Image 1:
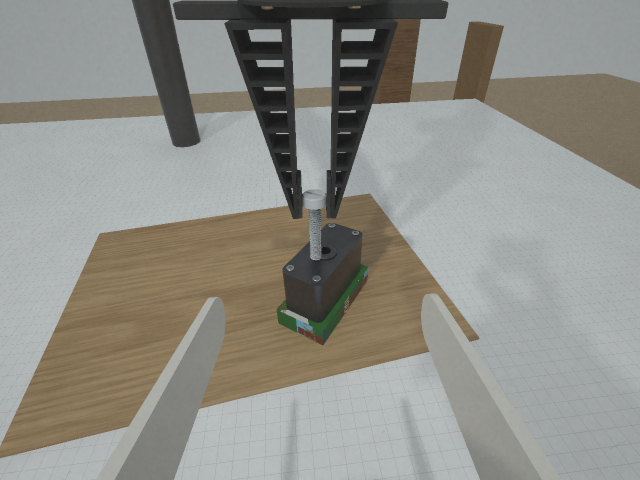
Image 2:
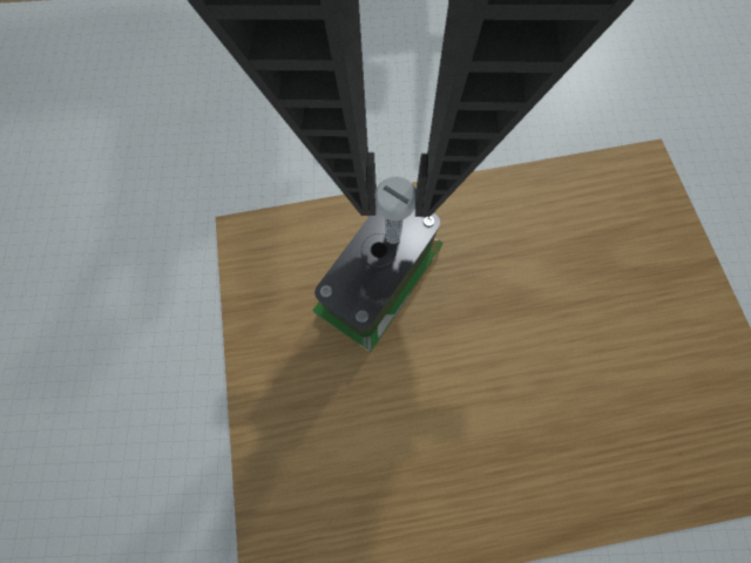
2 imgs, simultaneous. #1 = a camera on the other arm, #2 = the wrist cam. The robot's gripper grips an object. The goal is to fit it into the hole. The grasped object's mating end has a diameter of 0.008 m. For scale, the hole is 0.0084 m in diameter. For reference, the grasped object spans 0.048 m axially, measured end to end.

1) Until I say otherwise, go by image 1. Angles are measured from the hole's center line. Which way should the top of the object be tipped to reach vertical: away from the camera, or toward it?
toward
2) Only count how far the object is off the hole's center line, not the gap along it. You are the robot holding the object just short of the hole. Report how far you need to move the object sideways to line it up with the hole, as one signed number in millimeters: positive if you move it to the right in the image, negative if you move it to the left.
+6 mm
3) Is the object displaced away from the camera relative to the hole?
No
